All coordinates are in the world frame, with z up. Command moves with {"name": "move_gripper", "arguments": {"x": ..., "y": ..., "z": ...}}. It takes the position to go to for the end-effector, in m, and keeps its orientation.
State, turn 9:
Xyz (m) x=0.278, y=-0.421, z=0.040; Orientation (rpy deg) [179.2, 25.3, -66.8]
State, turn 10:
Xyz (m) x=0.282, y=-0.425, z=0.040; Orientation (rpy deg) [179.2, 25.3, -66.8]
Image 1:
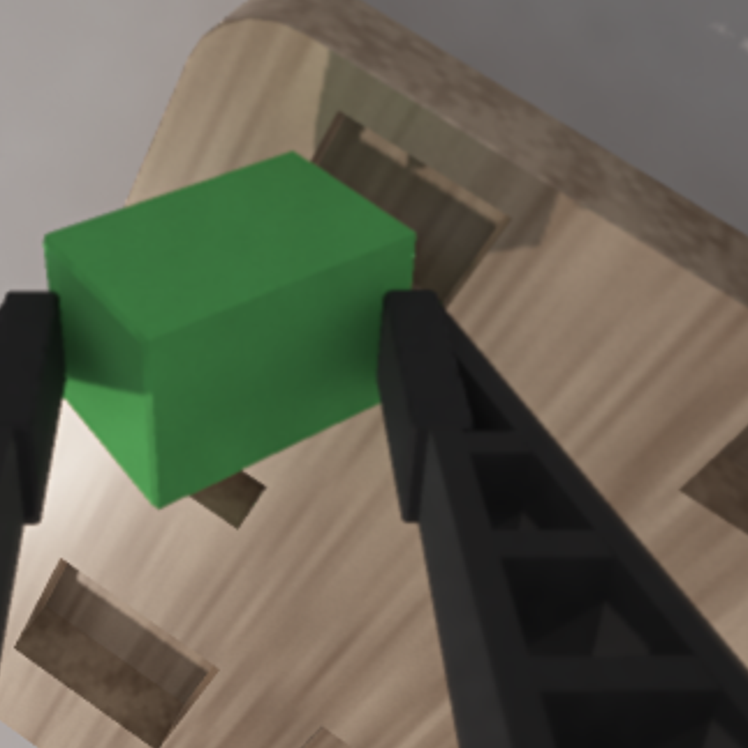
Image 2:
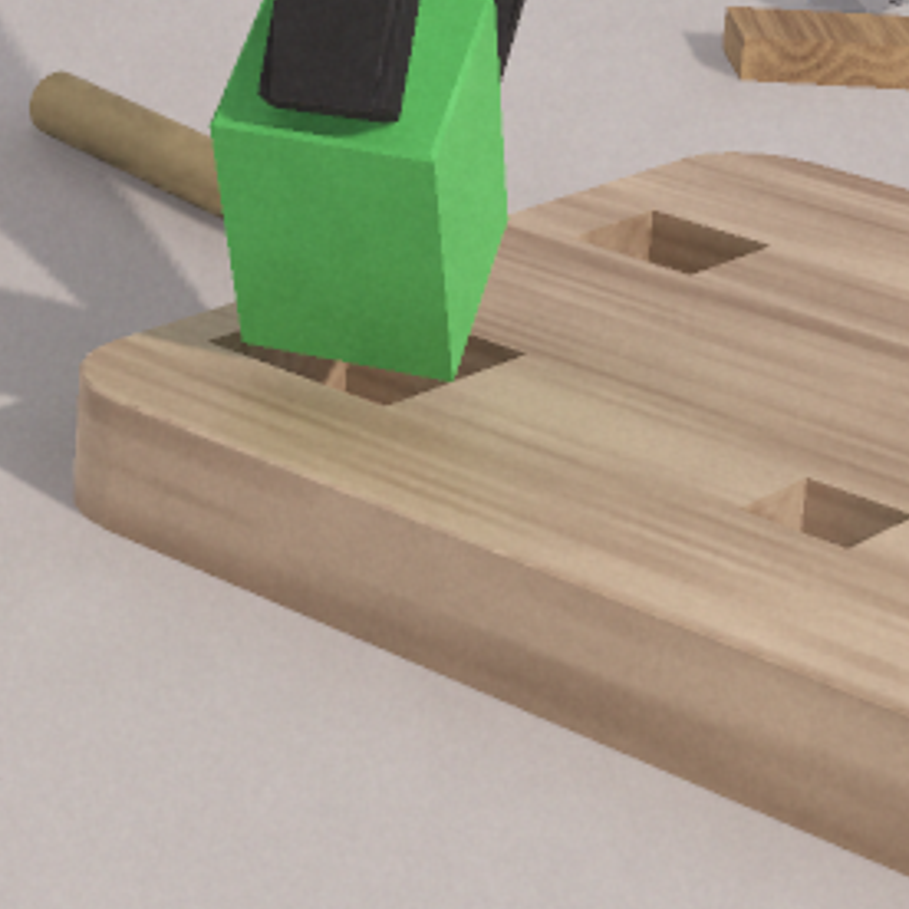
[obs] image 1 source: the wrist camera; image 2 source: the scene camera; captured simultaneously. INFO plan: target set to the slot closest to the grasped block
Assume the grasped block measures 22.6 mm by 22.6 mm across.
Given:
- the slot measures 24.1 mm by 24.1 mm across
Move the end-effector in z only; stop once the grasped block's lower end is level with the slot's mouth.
{"name": "move_gripper", "arguments": {"x": 0.282, "y": -0.425, "z": 0.032}}
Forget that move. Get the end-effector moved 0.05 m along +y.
{"name": "move_gripper", "arguments": {"x": 0.282, "y": -0.375, "z": 0.040}}
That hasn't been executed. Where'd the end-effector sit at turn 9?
x=0.278, y=-0.421, z=0.040
